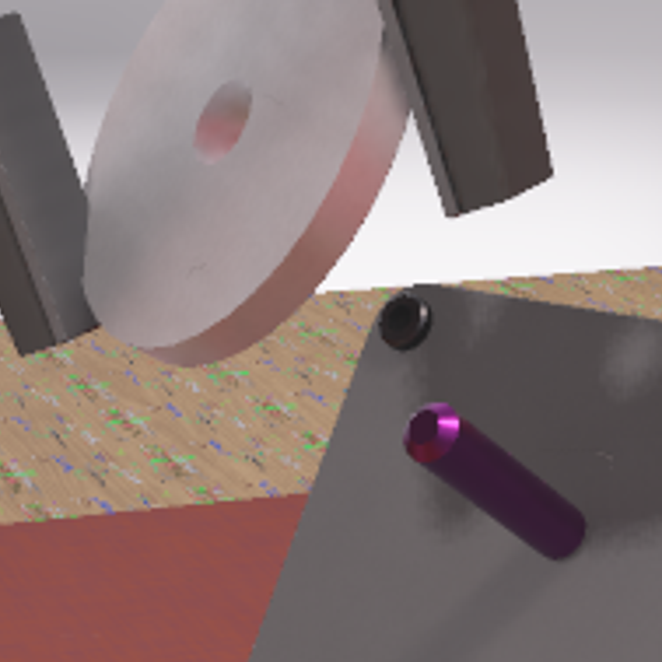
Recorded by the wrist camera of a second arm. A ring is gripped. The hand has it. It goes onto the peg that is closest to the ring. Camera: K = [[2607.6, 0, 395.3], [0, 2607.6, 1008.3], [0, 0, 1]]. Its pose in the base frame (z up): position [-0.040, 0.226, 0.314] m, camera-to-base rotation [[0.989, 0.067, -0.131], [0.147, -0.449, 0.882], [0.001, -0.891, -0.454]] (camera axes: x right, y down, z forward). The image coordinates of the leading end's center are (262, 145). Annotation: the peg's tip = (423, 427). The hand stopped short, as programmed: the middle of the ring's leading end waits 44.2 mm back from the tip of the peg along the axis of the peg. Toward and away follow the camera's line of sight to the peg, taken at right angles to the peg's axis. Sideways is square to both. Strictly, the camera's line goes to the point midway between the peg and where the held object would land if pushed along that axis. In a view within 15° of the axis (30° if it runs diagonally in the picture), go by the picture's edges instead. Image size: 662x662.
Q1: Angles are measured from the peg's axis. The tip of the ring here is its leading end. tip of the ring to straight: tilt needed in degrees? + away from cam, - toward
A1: +14.8°

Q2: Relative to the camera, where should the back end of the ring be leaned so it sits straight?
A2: Toward the camera

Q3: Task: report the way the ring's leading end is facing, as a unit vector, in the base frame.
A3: [0.65, 0.57, -0.50]

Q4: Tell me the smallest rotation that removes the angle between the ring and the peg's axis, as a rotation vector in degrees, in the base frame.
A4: [3, 9, 14]

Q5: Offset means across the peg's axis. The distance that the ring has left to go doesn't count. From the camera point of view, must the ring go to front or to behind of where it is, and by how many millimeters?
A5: To behind, 3 mm
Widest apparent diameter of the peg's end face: 38 px
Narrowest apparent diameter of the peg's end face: 29 px
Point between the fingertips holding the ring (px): (277, 269)
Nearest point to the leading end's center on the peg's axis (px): (165, 228)
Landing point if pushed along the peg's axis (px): (510, 359)
